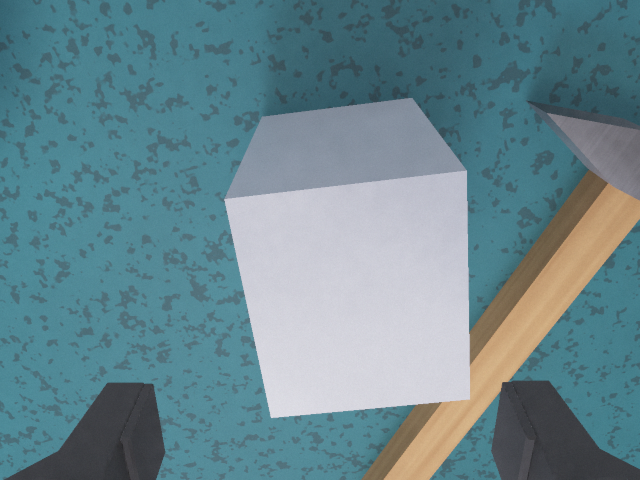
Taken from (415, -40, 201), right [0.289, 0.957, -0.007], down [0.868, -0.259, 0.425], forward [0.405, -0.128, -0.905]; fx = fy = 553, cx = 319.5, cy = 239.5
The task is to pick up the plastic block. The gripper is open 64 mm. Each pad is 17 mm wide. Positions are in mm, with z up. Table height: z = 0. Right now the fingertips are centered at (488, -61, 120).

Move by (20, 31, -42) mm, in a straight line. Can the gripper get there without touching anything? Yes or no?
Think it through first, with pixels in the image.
Path of the gripper's tip: (327, 417) to (460, 333)
Height above the table: 120 mm to 78 mm
After 49 mm, a finger hits the plastic block at (322, 367).
Answer: No

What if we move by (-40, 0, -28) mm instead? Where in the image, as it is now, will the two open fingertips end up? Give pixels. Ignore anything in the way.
(119, 180) and (426, 177)

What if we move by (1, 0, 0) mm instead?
(163, 423) and (497, 422)

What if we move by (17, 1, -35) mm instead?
(224, 370) and (471, 368)
